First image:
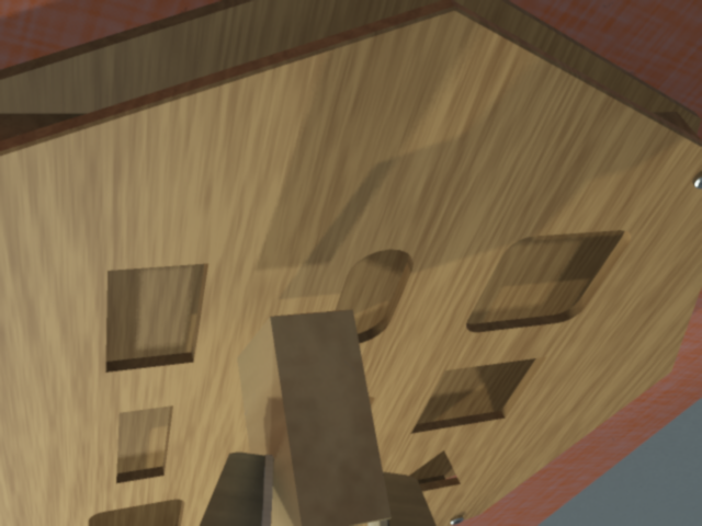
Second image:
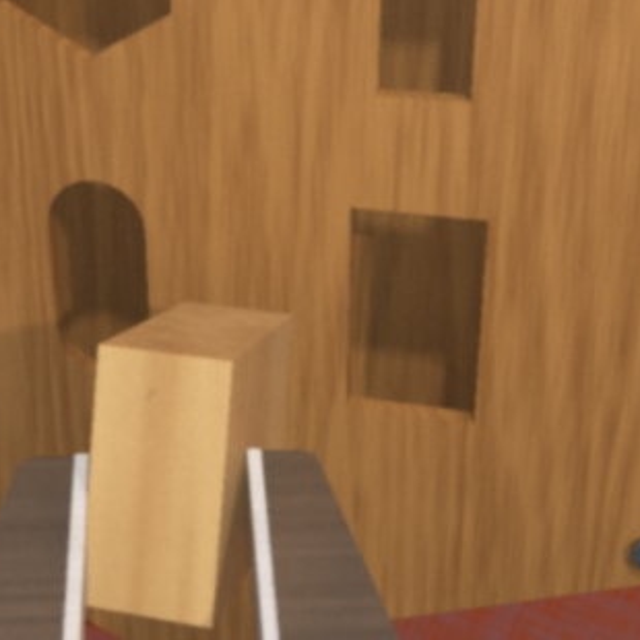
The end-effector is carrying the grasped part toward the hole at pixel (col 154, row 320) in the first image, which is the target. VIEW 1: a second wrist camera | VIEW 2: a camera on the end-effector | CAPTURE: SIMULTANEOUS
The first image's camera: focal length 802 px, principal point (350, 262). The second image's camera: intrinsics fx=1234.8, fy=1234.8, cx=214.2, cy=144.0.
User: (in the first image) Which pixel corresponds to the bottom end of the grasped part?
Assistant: (291, 334)

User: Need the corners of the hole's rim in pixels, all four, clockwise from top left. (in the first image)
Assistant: (107, 270), (208, 263), (193, 362), (105, 372)

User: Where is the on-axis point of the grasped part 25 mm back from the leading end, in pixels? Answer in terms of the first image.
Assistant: (316, 492)

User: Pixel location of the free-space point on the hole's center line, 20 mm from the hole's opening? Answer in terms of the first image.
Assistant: (173, 421)

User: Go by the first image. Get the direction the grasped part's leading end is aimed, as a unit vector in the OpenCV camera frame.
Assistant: [-0.18, -0.94, 0.30]

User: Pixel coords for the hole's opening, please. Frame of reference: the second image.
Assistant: (413, 318)

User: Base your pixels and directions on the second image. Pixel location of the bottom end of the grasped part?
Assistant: (230, 413)

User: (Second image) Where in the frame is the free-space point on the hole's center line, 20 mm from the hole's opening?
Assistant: (390, 414)

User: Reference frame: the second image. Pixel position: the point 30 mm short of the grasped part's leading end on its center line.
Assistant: (156, 483)

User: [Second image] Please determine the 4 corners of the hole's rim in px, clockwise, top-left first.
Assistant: (350, 207), (488, 220), (474, 424), (346, 406)

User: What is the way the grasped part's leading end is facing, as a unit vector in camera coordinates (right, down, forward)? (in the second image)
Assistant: [0.24, -0.01, 0.97]

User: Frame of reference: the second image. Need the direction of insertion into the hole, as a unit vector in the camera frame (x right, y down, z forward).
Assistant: [0.27, -0.38, 0.89]

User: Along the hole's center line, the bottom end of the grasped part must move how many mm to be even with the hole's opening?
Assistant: 12.0 mm

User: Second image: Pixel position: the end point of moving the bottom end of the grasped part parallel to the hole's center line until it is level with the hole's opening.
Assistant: (254, 358)

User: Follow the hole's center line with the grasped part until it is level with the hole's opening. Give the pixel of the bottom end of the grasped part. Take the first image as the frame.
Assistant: (273, 279)

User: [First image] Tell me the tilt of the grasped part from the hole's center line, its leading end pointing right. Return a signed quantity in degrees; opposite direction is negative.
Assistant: 6

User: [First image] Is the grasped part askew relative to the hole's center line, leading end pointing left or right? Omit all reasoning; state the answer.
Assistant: right

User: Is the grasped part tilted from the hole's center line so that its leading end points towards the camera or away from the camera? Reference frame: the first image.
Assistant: towards

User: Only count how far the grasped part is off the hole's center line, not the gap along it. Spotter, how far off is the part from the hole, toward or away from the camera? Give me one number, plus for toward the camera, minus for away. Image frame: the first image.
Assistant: +3.2 mm

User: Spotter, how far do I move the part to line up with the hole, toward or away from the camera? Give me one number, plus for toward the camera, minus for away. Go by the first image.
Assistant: -3.2 mm

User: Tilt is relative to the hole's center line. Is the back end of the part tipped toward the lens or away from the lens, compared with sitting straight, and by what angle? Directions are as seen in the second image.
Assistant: Toward the lens, 21°

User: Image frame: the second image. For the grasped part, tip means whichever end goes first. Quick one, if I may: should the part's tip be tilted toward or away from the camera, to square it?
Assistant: Toward

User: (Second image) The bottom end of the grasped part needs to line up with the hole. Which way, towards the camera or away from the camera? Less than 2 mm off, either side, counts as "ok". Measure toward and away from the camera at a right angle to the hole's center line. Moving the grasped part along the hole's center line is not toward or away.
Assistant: towards

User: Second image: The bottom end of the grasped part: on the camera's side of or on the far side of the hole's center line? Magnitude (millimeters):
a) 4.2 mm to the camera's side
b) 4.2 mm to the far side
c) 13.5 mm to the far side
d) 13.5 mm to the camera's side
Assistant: c

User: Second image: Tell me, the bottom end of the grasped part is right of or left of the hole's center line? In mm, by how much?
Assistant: left, 16.5 mm
